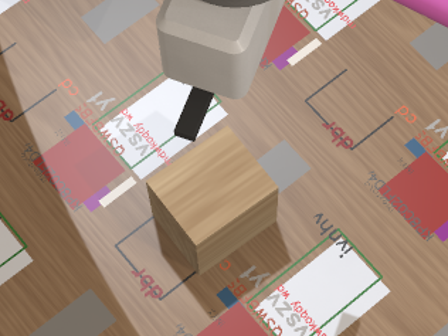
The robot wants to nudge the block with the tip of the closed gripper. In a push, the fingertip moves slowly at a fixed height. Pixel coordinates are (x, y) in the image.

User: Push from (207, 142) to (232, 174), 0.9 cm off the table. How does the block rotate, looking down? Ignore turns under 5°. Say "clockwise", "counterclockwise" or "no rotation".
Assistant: clockwise
